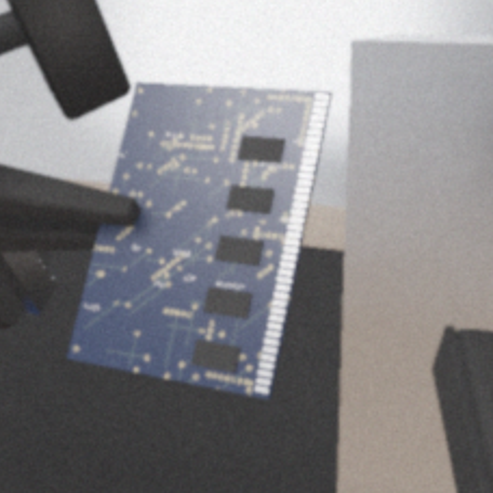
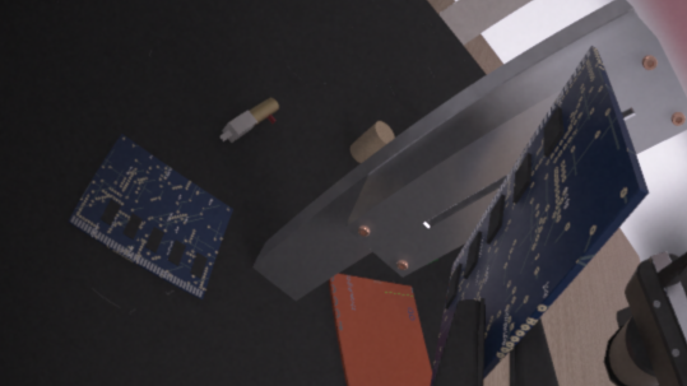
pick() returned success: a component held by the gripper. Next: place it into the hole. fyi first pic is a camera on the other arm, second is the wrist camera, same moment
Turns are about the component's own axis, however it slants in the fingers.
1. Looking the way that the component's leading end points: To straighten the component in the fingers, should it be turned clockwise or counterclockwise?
Counterclockwise

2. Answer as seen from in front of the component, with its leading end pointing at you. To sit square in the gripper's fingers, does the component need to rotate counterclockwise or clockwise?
Clockwise

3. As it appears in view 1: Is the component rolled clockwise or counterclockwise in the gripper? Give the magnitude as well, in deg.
Counterclockwise, 25 degrees

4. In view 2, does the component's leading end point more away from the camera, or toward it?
Away
